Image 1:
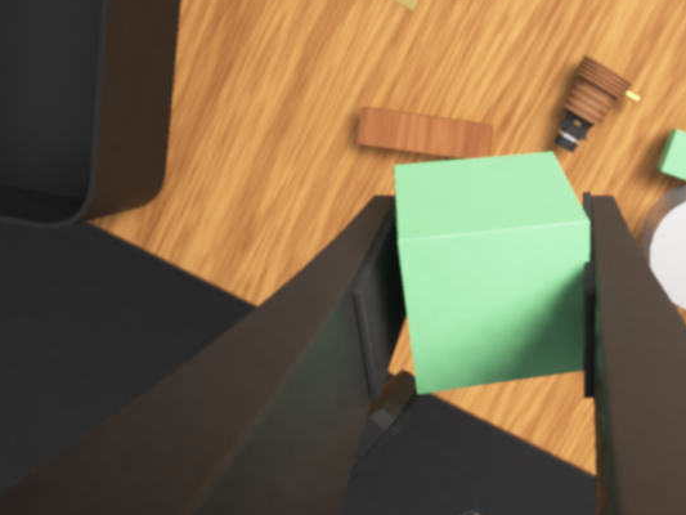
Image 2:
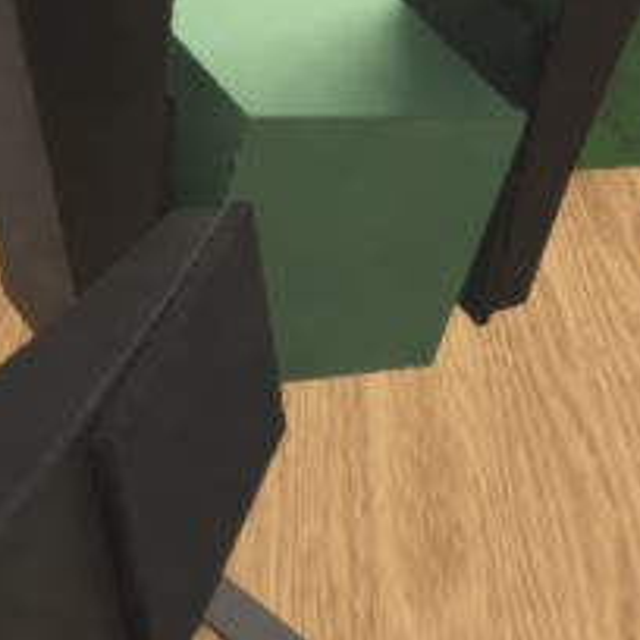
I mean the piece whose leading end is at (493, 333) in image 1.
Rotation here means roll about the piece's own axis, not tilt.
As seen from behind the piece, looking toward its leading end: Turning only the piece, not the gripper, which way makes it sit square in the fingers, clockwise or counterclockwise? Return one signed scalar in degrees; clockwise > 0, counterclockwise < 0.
12.7
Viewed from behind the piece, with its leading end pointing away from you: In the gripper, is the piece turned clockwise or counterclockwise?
counterclockwise
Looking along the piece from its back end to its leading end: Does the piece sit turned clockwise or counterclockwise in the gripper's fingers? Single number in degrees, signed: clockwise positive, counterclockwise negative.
-12.7
